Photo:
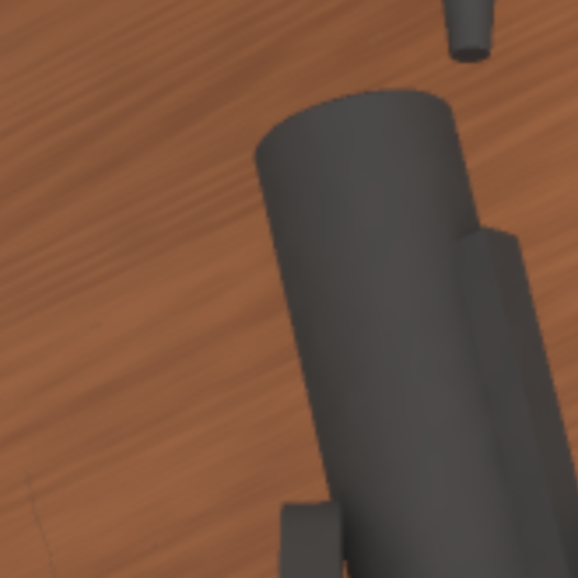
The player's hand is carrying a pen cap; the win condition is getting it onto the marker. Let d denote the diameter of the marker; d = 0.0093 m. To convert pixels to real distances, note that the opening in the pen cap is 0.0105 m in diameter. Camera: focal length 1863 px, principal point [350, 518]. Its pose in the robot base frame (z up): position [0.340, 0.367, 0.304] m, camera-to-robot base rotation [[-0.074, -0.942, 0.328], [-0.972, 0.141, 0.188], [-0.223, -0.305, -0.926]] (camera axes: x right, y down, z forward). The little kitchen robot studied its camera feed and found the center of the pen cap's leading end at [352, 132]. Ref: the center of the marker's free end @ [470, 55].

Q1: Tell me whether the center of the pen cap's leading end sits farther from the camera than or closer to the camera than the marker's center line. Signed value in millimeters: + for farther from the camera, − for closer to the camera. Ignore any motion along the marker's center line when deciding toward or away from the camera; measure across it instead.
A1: 1
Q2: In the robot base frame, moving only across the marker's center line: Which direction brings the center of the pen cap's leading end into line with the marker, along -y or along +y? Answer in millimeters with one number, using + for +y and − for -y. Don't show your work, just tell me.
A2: -8
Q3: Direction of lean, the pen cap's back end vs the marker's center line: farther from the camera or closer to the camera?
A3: Closer
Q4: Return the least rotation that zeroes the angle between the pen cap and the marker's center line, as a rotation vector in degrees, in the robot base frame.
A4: [2, 0, -11]
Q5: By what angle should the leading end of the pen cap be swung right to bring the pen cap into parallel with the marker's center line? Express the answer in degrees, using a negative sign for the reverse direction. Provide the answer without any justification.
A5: 11
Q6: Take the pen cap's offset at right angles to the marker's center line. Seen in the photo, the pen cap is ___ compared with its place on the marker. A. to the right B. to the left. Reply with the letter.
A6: B
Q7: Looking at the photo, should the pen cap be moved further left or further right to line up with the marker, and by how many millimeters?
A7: Further right, 8 mm
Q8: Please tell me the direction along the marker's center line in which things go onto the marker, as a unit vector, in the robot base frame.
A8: [0.98, -0.10, 0.18]
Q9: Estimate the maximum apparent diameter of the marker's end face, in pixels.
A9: 41 px
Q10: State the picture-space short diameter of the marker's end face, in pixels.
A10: 15 px
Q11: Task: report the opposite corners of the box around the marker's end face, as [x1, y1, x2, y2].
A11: [449, 47, 490, 63]
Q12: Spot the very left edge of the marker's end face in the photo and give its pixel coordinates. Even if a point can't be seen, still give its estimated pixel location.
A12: [449, 56]
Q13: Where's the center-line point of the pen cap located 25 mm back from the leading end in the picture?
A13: [436, 489]
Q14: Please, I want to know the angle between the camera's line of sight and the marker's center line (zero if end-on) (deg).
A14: 69°
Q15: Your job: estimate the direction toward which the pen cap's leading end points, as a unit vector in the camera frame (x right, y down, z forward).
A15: [-0.22, -0.96, 0.17]
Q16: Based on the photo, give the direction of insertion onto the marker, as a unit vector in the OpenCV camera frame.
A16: [-0.02, -0.99, 0.13]
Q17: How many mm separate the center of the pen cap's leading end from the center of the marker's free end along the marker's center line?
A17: 5 mm
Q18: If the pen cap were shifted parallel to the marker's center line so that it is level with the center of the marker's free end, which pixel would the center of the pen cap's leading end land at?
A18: [351, 62]
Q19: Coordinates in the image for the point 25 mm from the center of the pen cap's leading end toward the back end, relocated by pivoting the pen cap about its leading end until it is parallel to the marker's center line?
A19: [360, 500]
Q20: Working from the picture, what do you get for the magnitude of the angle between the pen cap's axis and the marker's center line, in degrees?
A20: 12°
